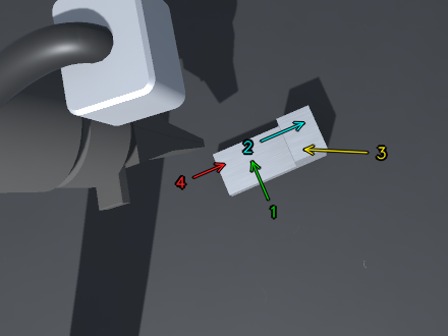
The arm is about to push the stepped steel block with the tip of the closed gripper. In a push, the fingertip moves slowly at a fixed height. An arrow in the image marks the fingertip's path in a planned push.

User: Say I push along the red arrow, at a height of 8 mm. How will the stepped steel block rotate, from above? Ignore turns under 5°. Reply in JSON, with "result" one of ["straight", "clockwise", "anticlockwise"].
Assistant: {"result": "straight"}
